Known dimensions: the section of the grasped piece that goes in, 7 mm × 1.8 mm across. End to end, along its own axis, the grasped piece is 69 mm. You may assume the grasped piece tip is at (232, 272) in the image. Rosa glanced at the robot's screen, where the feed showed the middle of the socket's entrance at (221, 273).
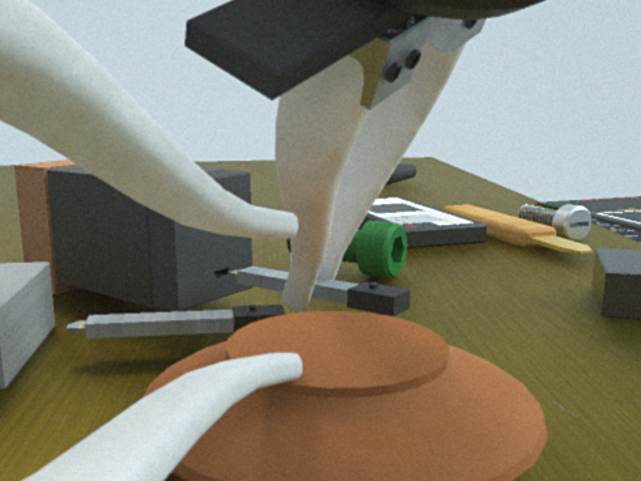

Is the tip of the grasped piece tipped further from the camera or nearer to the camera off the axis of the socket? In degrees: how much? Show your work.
If it were straight, the grasped piece would be seen about 48° from end-on
It's seen about 51° from end-on
Its back end leans 51 - 48 = 3° further from the camera, so its tip points nearer to the camera
Answer: nearer, 3°

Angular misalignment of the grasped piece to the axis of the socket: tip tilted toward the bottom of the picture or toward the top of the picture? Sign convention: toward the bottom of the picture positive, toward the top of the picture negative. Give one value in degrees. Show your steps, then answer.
Tip at (232, 272)
50 mm back along its center line: (349, 293)
If it were straight, that would be at (344, 295)
The difference has a component of 2.8 px toward the top of the picture
At about 3.07 px/mm, that's 2.8 / 3.07 = 0.9 mm
Its back end leans asin(0.9 / 50) = 1° that way, so its tip points toward the bottom of the picture
Answer: 1

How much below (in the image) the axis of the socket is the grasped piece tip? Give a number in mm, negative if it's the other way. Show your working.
Tip at (232, 272), socket at (221, 273)
Gap along the axis ≈ 7.4 mm
Pushed straight in, it lands at (217, 269)
Its miss has a component of 2.8 px toward the top of the picture
Scale that way ≈ 2.65 px/mm
Offset = 2.8 / 2.65 = 1.1 mm
Answer: -1.1

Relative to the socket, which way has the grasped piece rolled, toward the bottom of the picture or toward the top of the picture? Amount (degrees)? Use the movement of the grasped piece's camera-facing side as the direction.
up, 1°
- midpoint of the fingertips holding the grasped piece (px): (306, 294)
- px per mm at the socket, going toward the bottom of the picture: 2.6
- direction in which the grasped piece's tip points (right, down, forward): [-0.78, -0.14, 0.61]
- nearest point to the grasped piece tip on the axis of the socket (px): (236, 276)
